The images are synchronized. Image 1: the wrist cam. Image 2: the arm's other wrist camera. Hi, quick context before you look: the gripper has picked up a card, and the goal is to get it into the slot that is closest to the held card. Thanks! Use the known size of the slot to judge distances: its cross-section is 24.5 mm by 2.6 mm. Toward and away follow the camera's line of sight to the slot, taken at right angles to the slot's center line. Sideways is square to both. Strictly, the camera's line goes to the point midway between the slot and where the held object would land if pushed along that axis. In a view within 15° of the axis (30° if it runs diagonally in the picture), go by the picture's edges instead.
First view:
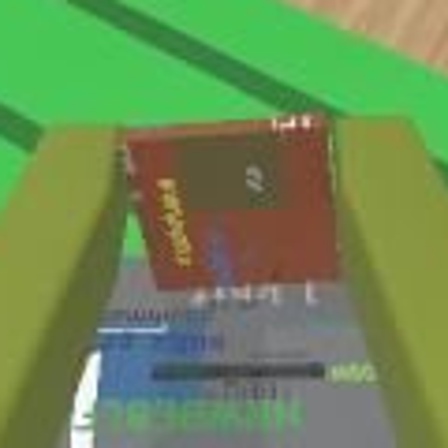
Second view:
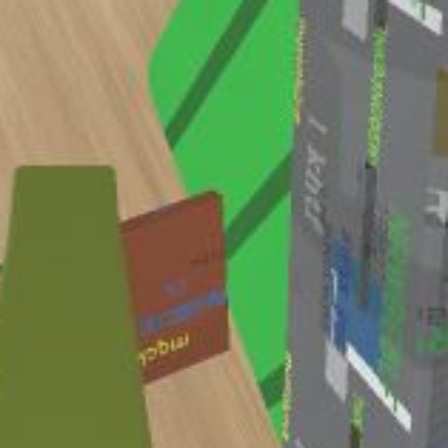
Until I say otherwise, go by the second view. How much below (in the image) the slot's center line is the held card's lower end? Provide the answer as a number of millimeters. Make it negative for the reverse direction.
-1.1

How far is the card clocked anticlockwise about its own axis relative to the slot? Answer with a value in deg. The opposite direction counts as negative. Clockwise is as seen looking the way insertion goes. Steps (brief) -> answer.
Across its leading end, its midline runs from (219, 192) to (226, 344)
Matched to the slot, that would run from (220, 193) to (225, 343)
So it's rolled about 1° anticlockwise
Final answer: 1

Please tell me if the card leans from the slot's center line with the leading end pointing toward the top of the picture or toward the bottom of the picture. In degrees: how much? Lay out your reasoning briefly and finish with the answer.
Leading end at (223, 270)
10 mm back along its center line: (156, 296)
If it were straight, that would be at (153, 289)
The difference has a component of 7.0 px toward the bottom of the picture
At about 8.3 px/mm, that's 7.0 / 8.3 = 0.8 mm
Its tail end leans asin(0.8 / 10) = 5° that way, so its leading end points toward the top of the picture
Final answer: Up, 5 deg

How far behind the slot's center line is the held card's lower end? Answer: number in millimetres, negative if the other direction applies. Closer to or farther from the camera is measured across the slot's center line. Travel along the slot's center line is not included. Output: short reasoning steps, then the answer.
The second view: leading end at (223, 270), slot at (366, 239)
The first view: leading end at (248, 280), slot at (237, 371)
Let g be the gap along the axis, d the offset away from the second view's camera, and s the offset downward in the second view
s ≈ -1.1 mm
In the second view it looks 19.1 mm out along the axis: 0.88 g + 0.48 d = 19.1
In the first view it looks 2.6 mm across the axis (right is positive): -0.59 d - 0.81 s = 2.6
Solving: g = 23.3 mm, d = -2.9 mm
Final answer: -2.9
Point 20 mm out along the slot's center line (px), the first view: (229, 286)
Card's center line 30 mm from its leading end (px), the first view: (222, 137)
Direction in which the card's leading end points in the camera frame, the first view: [0.13, 0.71, 0.69]
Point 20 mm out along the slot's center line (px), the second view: (239, 275)
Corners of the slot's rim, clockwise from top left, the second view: (366, 158), (376, 168), (367, 317), (357, 306)
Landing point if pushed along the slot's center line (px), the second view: (373, 228)
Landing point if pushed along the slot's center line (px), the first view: (256, 380)

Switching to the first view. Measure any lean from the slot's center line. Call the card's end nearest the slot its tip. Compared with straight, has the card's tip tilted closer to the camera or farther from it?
Farther from the camera.
